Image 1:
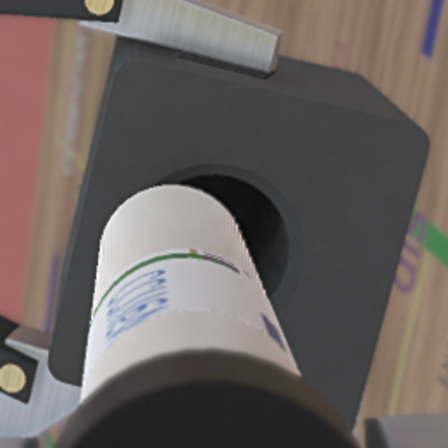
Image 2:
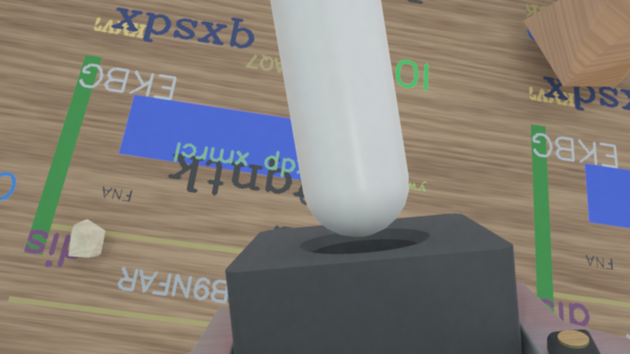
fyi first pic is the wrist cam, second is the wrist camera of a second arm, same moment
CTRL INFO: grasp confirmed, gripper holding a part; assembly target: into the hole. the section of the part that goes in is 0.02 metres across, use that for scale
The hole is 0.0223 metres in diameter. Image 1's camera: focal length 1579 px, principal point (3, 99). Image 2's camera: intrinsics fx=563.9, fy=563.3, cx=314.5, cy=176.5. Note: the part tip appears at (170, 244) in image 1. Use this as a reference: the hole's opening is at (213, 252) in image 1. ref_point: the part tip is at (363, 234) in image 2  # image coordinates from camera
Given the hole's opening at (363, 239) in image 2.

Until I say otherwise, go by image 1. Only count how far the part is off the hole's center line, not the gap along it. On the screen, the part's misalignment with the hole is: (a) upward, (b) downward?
(a) upward
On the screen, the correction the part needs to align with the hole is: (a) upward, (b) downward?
(b) downward
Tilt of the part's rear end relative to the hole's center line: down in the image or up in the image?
Up
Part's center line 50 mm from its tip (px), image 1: (180, 319)
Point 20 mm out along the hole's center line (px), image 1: (221, 288)
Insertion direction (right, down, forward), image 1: [0.08, -0.15, 0.99]
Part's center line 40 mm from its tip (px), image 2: (329, 23)
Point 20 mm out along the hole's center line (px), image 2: (354, 141)
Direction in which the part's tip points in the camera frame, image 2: [0.17, 0.98, 0.07]
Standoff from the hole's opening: 2 mm
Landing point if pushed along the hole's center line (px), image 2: (364, 245)
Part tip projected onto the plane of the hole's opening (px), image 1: (169, 241)
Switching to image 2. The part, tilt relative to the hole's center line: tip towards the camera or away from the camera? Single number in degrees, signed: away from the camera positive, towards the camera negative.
1
